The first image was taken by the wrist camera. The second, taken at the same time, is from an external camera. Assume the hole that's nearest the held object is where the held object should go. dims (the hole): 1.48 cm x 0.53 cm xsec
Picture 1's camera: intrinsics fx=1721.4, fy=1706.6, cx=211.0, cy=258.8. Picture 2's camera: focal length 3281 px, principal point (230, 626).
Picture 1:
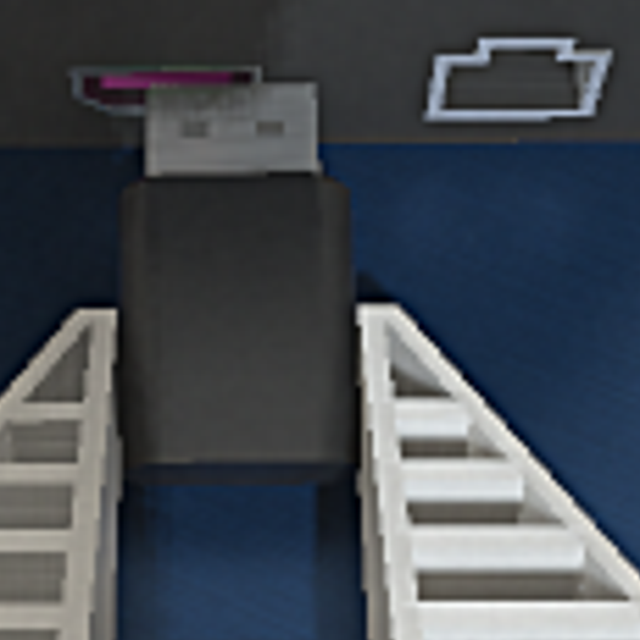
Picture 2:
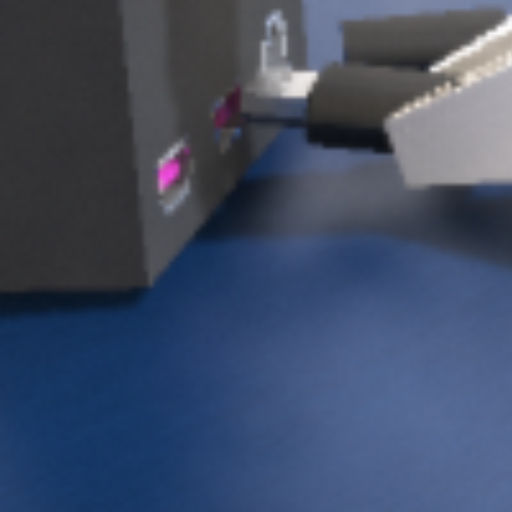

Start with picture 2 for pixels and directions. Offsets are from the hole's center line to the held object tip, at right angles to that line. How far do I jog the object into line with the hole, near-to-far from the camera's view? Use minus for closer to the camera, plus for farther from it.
-5.1 mm

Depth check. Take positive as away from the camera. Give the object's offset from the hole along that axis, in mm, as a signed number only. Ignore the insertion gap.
+5.1

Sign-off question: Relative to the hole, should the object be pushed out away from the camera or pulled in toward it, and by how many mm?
In toward the camera, 5.1 mm

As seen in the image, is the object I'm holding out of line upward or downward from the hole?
upward

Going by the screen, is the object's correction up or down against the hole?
The correction is down on the screen.

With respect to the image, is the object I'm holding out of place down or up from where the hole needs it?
up

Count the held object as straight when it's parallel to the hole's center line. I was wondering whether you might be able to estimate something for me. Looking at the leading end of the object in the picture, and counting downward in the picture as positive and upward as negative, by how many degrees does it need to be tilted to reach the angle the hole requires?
+8°

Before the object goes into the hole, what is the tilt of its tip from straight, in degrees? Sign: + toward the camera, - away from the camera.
+3°

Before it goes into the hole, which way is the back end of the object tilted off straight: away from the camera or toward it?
The back end is tilted 3° away from the camera.

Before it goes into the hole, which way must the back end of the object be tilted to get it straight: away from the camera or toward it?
The back end must be tilted 3° toward the camera.
